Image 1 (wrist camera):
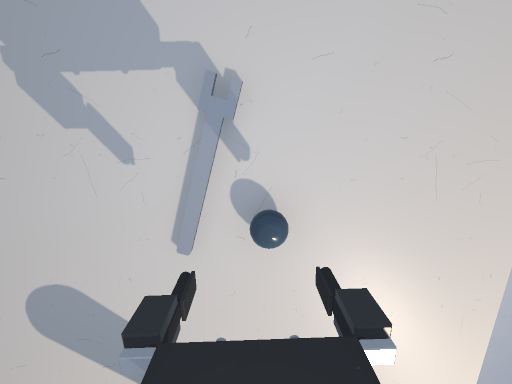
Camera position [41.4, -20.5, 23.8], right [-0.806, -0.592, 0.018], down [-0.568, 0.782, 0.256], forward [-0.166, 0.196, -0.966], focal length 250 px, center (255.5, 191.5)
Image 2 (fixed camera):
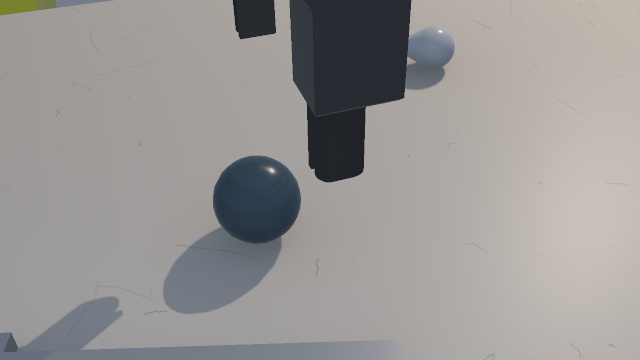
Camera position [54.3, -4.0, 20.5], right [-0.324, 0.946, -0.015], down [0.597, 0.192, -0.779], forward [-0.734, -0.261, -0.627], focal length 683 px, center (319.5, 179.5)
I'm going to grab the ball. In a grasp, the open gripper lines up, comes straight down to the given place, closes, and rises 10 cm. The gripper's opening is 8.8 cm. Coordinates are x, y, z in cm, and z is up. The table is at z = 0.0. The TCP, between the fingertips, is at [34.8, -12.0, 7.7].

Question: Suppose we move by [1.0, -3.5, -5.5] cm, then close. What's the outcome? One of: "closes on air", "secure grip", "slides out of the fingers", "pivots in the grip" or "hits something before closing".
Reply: slides out of the fingers
